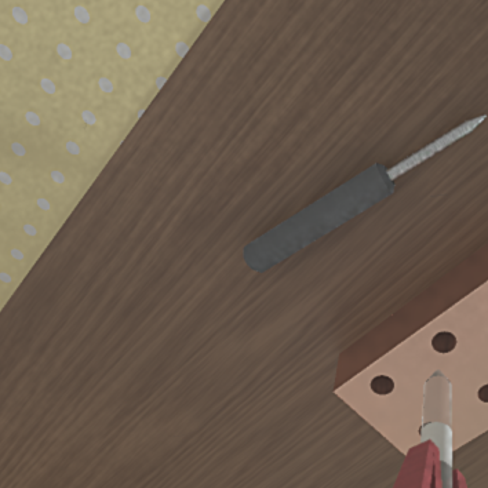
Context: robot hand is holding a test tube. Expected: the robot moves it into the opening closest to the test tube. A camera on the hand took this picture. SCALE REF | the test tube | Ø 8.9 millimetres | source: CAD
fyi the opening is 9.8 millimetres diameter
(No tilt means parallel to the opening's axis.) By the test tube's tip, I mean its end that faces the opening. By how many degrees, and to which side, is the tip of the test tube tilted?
5° to the right
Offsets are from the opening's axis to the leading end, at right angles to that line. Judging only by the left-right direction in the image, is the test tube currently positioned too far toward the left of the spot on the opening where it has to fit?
Yes
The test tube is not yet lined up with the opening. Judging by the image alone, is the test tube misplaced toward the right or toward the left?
Toward the left
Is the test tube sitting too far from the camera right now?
No
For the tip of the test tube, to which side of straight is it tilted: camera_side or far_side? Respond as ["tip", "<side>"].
["tip", "camera_side"]
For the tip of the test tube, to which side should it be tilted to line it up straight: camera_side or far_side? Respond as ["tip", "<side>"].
["tip", "far_side"]
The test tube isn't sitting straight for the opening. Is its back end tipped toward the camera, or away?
Away
